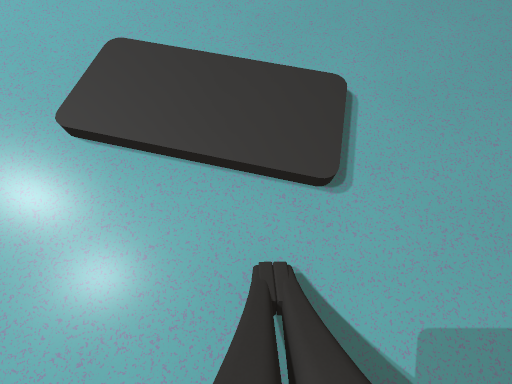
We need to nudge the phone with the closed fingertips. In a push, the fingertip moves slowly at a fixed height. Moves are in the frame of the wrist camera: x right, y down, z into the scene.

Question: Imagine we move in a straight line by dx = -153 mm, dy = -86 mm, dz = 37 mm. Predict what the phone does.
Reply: It slides along with almost no turn.
